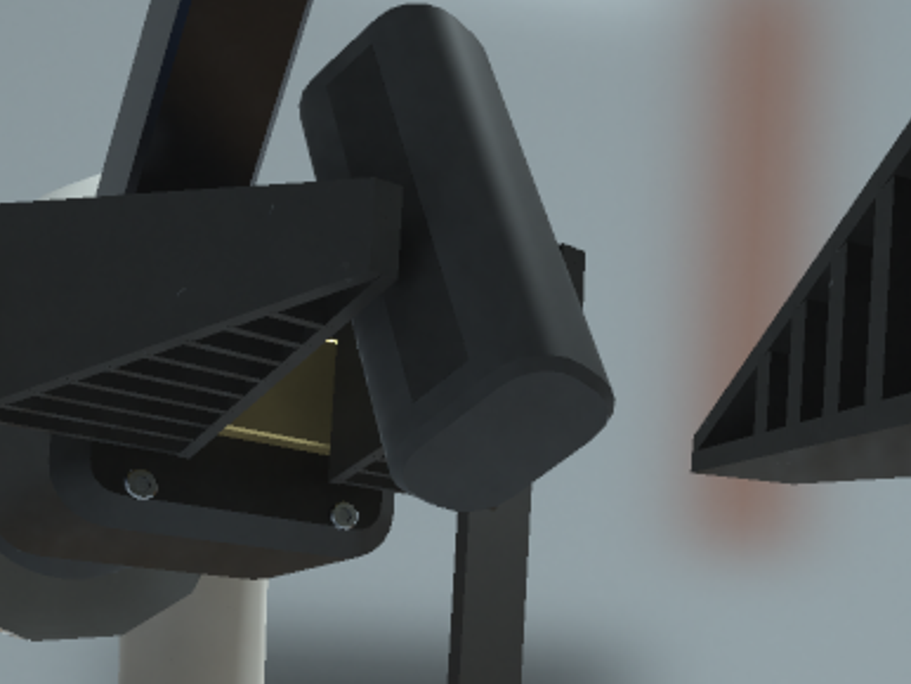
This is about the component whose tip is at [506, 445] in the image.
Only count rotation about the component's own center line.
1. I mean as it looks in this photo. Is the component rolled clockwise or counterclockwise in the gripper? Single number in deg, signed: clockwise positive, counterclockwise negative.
19

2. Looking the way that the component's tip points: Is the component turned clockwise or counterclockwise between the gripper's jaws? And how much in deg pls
counterclockwise, 19°

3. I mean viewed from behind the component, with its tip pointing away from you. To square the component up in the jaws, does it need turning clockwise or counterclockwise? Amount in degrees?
clockwise, 19°
